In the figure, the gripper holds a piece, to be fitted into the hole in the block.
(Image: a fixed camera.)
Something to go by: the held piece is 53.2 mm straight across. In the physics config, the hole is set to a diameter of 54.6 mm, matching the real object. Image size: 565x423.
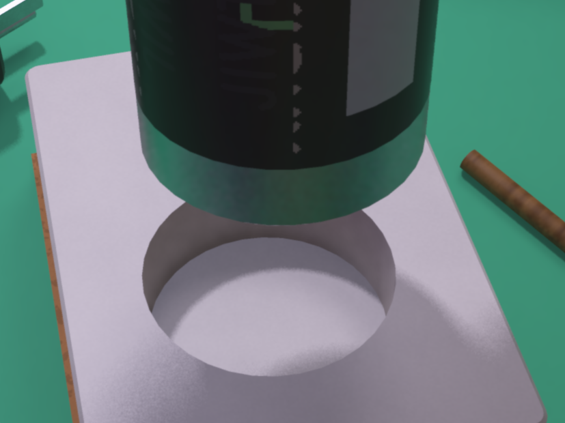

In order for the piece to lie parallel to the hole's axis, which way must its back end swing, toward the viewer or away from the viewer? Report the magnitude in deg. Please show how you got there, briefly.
Leading end at (282, 136)
20 mm back along its center line: (281, 48)
If it were straight, that would be at (283, 56)
The difference has a component of 8.4 px away from the viewer
At about 3.81 px/mm, that's 8.4 / 3.81 = 2.2 mm
Its back end leans asin(2.2 / 20) = 6° that way, so its leading end points toward the viewer
=> 6 deg toward

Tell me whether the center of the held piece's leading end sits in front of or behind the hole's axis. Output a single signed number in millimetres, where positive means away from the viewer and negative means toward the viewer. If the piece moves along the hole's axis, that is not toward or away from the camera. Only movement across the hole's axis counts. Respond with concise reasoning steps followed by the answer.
Leading end at (282, 136), hole at (268, 270)
Gap along the axis ≈ 42.9 mm
Pushed straight in, it lands at (279, 277)
Its miss has a component of 6.8 px toward the viewer
Scale that way ≈ 3.64 px/mm
Offset = 6.8 / 3.64 = 1.9 mm
=> -1.9

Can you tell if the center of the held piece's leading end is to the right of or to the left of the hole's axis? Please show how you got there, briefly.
Leading end at (282, 136), hole at (268, 270)
Gap along the axis ≈ 42.9 mm
Pushed straight in, it lands at (279, 277)
Its miss has a component of 10.8 px to the right
Scale that way ≈ 4.66 px/mm
Offset = 10.8 / 4.66 = 2.3 mm
=> right
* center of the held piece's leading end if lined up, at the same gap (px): (269, 129)
